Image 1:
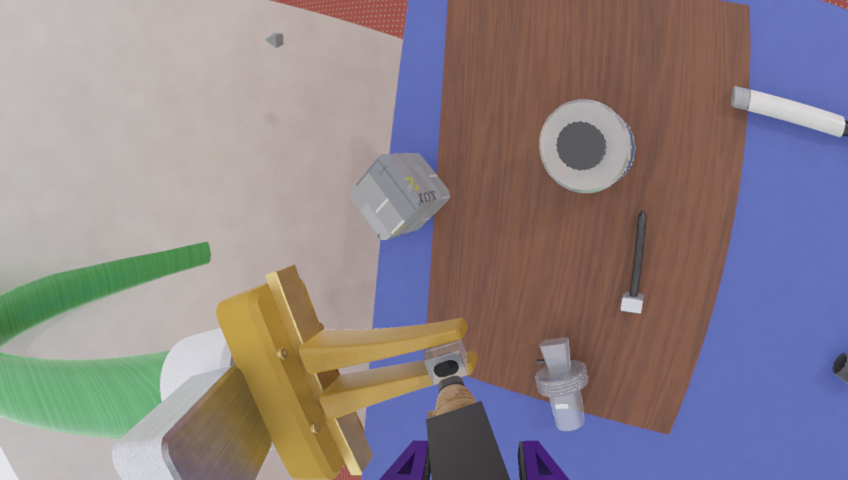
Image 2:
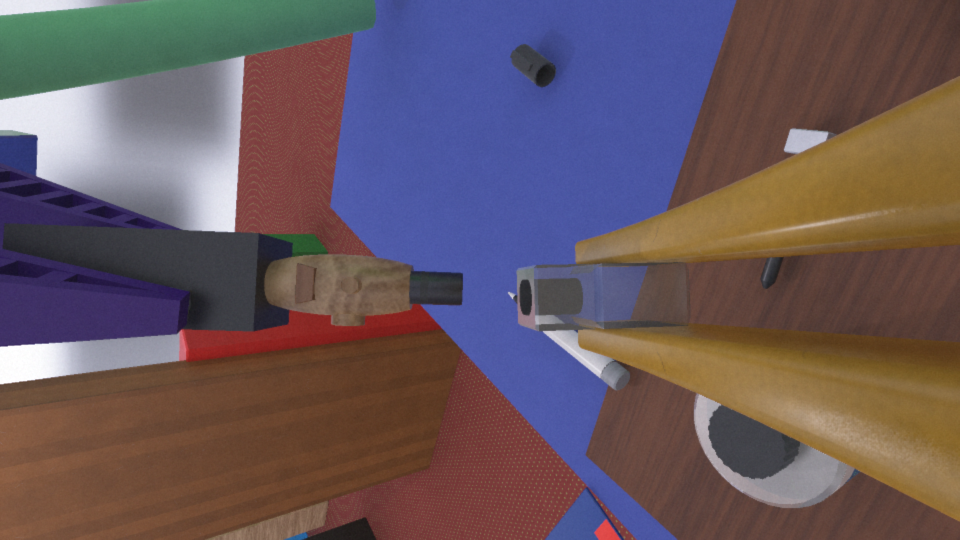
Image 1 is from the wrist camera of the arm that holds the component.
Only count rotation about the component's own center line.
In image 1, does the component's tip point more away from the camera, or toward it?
Away
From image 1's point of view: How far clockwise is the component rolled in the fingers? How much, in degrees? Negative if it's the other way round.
-17
